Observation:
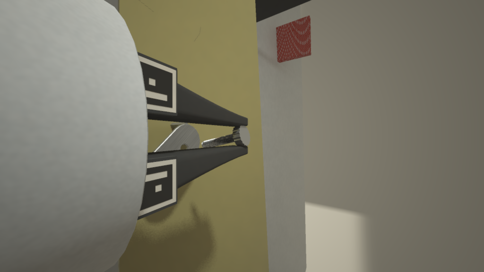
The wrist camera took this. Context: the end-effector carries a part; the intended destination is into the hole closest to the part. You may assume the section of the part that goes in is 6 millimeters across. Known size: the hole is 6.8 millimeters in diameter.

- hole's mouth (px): (184, 148)
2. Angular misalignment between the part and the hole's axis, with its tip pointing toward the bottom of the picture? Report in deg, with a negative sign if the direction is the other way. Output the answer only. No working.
12
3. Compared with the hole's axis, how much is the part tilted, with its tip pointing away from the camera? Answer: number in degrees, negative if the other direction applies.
-1
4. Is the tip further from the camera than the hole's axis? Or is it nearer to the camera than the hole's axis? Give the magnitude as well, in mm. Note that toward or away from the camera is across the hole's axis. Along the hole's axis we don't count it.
1.3 mm further
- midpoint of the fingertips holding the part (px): (239, 136)
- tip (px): (204, 145)
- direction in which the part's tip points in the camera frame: [-0.86, 0.21, 0.47]
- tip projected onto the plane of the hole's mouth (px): (186, 144)
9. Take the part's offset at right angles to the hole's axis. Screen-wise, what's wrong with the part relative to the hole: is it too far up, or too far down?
It's too far up on the screen.
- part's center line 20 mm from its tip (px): (225, 139)
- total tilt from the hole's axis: 12 degrees
